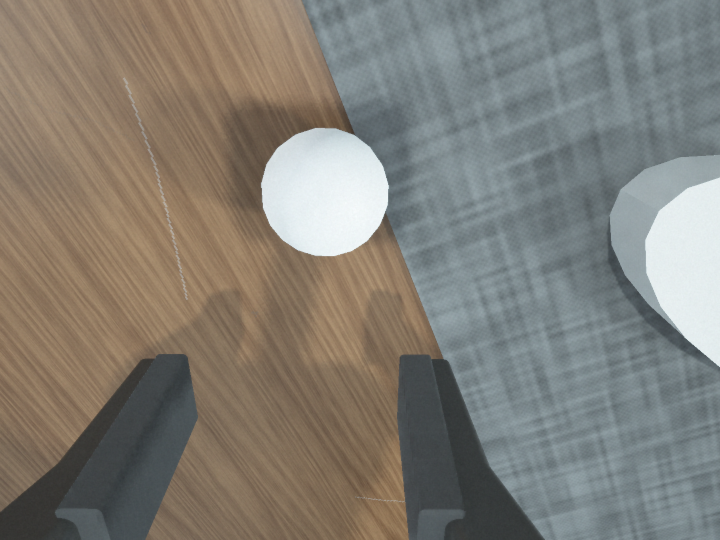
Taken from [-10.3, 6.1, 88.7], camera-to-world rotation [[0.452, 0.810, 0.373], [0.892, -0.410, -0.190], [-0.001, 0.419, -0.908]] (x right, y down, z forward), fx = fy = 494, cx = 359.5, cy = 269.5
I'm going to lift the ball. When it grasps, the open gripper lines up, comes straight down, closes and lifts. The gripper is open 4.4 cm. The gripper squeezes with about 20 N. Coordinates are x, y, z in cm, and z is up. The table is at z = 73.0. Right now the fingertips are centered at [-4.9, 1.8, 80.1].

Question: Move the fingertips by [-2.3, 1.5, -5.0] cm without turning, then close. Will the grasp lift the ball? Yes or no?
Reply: Yes

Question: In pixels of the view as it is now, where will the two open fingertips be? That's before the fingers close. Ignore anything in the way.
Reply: [245, 199] and [400, 199]

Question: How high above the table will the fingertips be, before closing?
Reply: 2.1 cm
